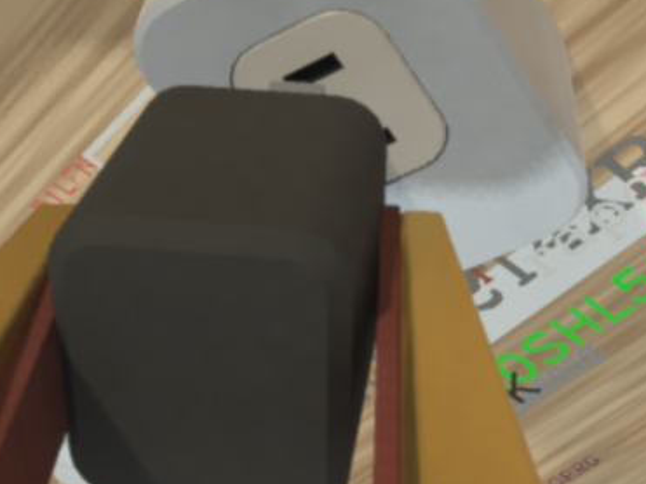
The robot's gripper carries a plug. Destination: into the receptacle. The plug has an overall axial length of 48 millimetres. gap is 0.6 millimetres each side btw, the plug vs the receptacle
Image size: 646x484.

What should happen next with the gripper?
Swing the plug's tail end 6° to the right and 10° further from the camera, pivoting on its tip. Turn it 32° anticlockwise, as seen from its tail end. Shift the plug 4.6 mm to the right. Then push it straight in.

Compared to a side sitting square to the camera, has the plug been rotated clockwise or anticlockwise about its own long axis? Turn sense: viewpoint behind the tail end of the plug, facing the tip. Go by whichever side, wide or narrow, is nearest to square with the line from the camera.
Anticlockwise

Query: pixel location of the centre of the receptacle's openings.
[340, 109]

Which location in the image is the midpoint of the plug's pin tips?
[299, 136]

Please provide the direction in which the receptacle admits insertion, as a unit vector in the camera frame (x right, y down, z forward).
[0.03, -0.60, 0.80]

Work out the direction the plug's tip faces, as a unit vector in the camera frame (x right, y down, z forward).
[0.10, -0.43, 0.90]

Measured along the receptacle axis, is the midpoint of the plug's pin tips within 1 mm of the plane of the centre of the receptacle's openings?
No

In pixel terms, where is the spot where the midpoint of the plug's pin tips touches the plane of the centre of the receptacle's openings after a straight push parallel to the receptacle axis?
[304, 101]

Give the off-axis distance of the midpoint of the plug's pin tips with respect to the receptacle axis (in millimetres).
4.6 mm
